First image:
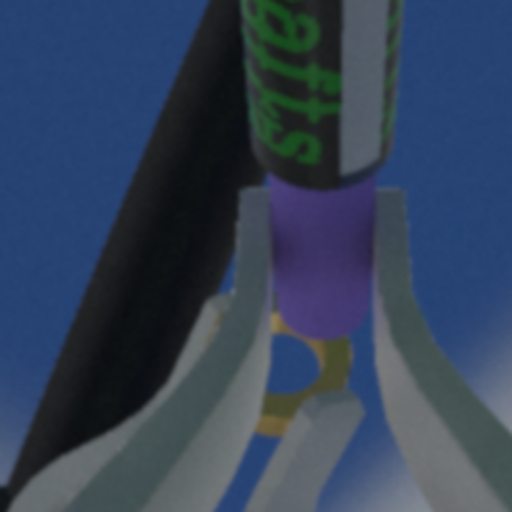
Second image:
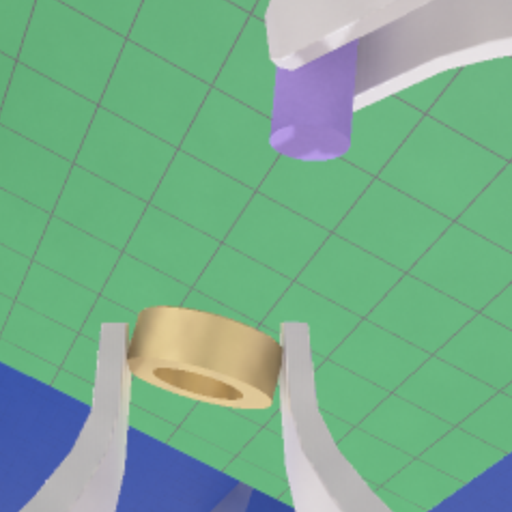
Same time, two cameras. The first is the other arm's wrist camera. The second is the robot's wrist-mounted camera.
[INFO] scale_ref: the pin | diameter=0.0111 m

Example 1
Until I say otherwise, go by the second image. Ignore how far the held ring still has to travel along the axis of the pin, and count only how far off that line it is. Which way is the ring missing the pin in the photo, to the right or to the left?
It's missing it to the left.
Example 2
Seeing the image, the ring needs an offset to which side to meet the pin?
The right
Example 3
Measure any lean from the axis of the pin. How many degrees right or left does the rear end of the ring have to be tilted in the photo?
10° right.
